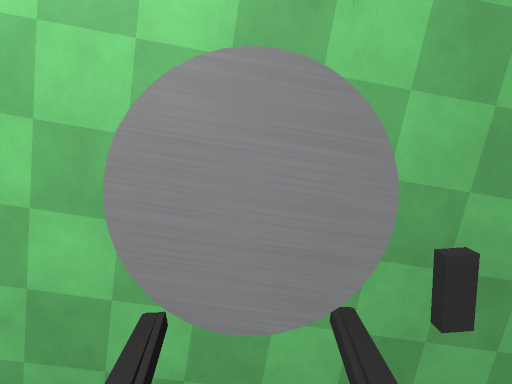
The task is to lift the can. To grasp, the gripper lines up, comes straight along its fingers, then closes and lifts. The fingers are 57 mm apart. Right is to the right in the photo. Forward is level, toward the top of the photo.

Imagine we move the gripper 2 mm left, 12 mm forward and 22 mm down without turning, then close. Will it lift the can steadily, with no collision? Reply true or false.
false

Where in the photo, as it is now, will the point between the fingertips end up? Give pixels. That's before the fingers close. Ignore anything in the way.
[244, 257]

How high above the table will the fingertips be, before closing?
66 mm

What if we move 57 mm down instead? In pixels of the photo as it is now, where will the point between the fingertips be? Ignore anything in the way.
[248, 252]

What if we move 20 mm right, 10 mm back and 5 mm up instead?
[308, 349]

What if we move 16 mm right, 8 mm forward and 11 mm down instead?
[291, 278]

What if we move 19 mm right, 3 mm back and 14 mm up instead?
[310, 350]
